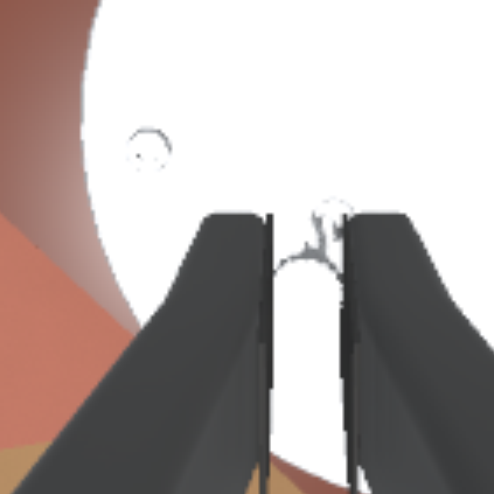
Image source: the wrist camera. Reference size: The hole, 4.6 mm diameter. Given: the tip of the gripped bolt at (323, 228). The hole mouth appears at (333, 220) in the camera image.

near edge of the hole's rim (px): (334, 200)
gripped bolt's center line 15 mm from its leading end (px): (309, 278)
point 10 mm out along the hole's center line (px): (332, 250)
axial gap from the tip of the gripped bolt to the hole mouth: 7 mm
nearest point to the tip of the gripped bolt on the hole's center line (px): (332, 240)
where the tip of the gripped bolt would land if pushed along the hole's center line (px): (324, 208)
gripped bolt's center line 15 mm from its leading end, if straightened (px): (320, 278)
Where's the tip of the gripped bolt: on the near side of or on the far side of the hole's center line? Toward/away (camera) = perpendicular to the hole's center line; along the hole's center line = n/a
near side
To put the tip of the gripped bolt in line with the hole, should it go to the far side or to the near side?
far side
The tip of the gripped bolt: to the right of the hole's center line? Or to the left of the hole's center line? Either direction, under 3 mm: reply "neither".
neither
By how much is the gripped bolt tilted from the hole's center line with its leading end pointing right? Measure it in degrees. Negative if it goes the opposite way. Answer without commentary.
4
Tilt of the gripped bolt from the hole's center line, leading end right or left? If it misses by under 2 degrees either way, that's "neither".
right
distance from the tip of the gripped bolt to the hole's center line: 2 mm
